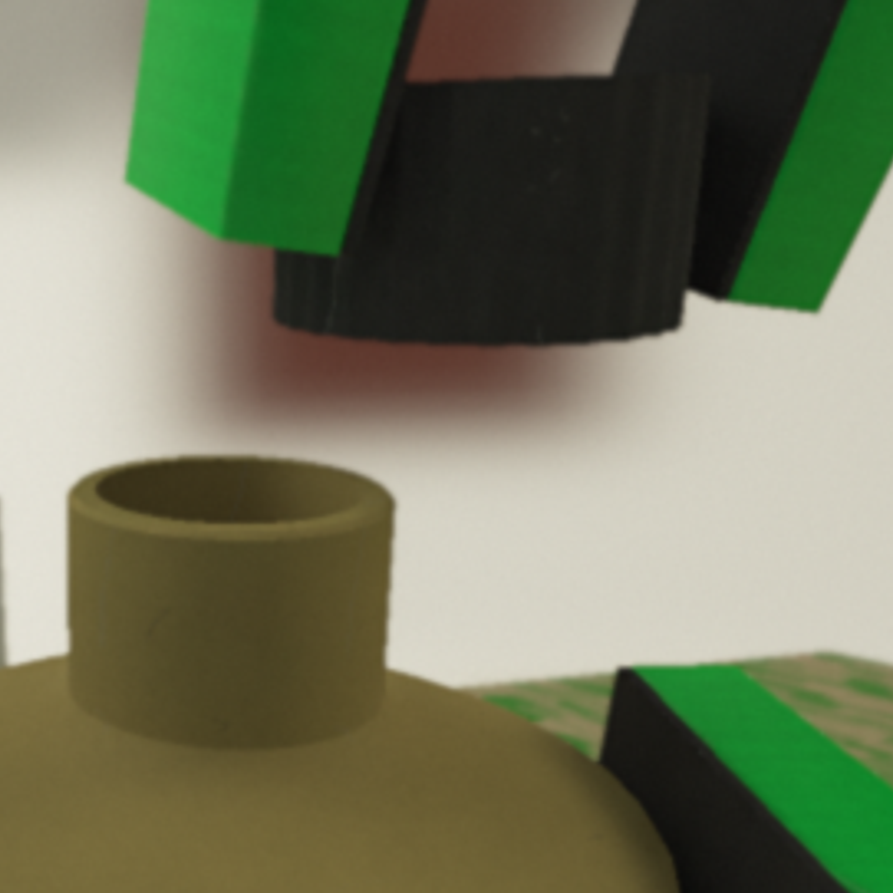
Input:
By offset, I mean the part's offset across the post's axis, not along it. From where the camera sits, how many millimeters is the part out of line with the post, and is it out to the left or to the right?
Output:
14.9 mm, to the right

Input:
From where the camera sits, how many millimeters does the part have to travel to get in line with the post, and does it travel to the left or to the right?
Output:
14.9 mm, to the left

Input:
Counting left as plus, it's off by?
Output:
-14.9 mm

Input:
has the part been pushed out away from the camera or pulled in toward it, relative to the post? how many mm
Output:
pushed out away from the camera, 10.6 mm

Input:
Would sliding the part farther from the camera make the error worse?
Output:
Yes
